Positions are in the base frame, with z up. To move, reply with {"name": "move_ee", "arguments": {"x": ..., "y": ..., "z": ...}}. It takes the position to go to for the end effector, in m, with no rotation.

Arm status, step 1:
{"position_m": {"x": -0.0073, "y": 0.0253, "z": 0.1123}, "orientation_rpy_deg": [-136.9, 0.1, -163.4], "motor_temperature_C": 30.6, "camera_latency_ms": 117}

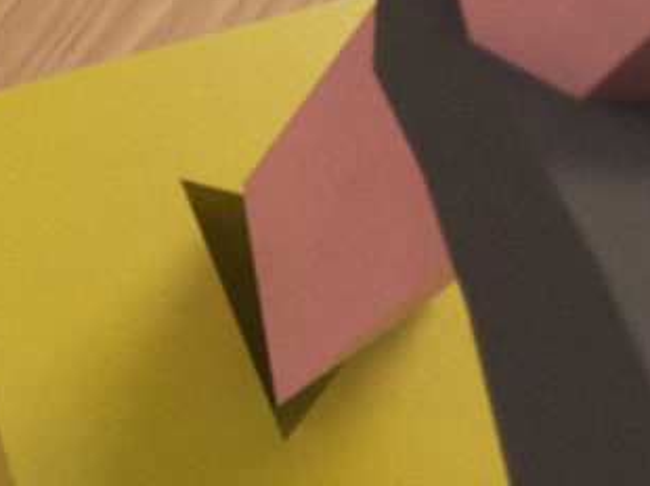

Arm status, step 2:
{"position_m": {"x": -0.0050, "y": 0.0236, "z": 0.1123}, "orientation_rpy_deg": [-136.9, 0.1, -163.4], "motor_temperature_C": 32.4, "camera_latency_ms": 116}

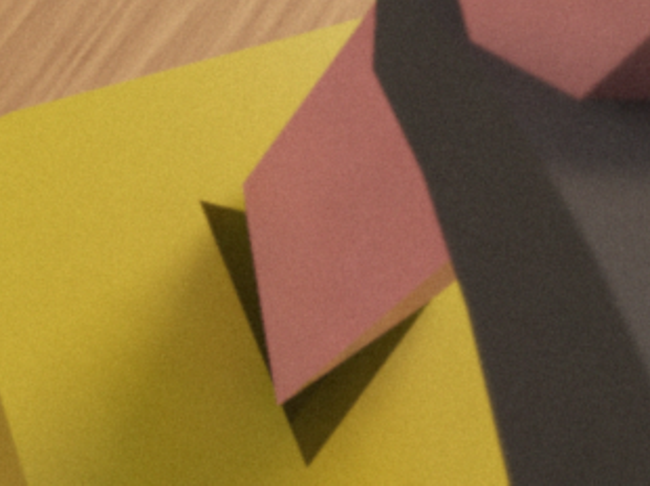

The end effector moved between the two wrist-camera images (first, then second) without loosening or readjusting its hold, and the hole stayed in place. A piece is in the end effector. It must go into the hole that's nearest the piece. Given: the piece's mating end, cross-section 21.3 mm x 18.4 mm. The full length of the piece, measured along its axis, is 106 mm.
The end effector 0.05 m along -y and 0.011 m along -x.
{"name": "move_ee", "arguments": {"x": -0.0160, "y": -0.0264, "z": 0.1123}}
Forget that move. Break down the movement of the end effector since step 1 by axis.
{"x": 0.0023, "y": -0.0017, "z": 0.0000}
